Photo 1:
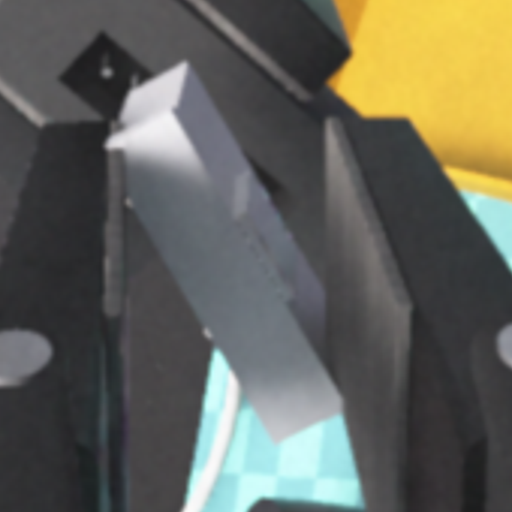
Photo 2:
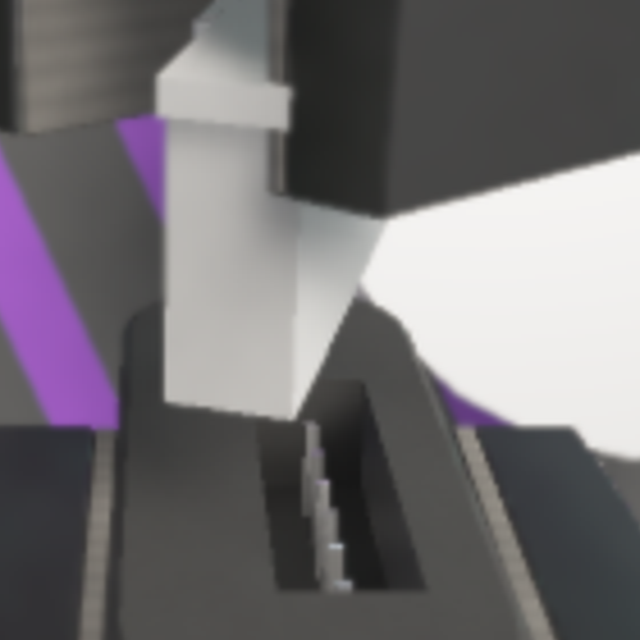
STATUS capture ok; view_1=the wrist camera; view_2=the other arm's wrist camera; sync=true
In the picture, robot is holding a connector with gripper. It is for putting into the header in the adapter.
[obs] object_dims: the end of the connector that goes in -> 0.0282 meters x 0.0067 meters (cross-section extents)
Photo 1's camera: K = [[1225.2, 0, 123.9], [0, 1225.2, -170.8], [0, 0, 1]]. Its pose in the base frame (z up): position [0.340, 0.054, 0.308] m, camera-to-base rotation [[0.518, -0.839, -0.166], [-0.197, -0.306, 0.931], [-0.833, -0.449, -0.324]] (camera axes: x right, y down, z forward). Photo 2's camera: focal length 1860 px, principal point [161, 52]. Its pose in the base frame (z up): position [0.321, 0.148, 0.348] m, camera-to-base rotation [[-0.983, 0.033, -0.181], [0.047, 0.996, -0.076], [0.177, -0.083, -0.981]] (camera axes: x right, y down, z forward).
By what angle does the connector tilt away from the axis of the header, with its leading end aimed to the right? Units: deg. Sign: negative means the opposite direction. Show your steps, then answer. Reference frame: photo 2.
Leading end at [292, 301]
10 mm back along its center line: [296, 138]
If it were straight, that would be at [294, 132]
The difference has a component of 2.7 px to the right
At about 17.8 px/mm, that's 2.7 / 17.8 = 0.2 mm
Its tail end leans asin(0.2 / 10) = 1° that way, so its leading end points to the left
Answer: -1

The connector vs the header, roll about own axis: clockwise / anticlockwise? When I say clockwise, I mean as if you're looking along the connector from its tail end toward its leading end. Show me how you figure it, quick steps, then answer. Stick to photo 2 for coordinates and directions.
Across its leading end, its midline runs from [235, 294] to [349, 309]
Matched to the header, that would run from [233, 301] to [350, 301]
So it's rolled about 17° clockwise
Answer: clockwise

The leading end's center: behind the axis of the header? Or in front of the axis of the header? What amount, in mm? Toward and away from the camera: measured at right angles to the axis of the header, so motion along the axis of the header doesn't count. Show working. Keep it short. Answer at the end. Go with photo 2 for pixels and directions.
Photo 2: leading end at [292, 301], header at [326, 471]
Photo 1: leading end at [230, 196], header at [180, 141]
Let g be the gap along the axis, d the offset away from photo 2's camera, and s the offset to the right in photo 2
s ≈ -2.1 mm
In photo 2 it looks 9.5 mm out along the axis: 0.92 g + 0.39 d = 9.5
In photo 1 it looks 4.7 mm across the axis (right is positive): 0.65 d - 0.76 s = 4.7
Solving: g = 8.3 mm, d = 4.8 mm
Answer: behind, 4.8 mm

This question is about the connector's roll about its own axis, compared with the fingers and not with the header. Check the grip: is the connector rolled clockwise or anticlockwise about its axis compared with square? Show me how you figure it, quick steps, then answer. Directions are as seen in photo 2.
Across its leading end, its midline runs from [235, 294] to [349, 309]
Square in the fingers, that would run from [250, 283] to [335, 320]
So it's rolled about 30° anticlockwise
Answer: anticlockwise

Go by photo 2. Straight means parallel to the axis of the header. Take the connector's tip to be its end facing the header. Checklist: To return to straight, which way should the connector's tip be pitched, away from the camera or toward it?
The tip should be pitched 7° toward the camera.

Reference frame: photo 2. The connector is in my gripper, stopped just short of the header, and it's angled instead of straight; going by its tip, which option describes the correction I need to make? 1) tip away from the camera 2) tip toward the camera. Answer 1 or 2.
2

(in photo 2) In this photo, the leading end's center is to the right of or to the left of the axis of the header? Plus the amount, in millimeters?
left, 2.1 mm

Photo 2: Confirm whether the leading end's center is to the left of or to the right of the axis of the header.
left
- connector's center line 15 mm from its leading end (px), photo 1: [224, 264]
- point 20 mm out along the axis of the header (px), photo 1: [185, 236]
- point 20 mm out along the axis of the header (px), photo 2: [332, 121]
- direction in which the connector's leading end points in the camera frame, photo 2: [0.00, 0.95, 0.30]
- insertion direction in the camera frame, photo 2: [0.00, 0.98, 0.18]
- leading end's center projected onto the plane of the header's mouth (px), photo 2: [290, 437]
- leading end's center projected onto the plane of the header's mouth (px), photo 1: [226, 160]
